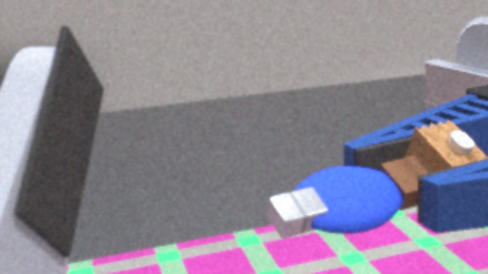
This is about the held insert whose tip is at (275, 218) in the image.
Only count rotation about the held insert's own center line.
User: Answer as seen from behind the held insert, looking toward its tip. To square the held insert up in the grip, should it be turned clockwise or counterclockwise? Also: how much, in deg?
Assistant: Clockwise, 25 degrees
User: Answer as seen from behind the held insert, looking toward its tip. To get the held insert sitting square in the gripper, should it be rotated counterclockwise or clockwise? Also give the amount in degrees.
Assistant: Clockwise, 25 degrees
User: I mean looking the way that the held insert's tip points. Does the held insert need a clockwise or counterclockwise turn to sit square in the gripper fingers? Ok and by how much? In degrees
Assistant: Clockwise, 25 degrees
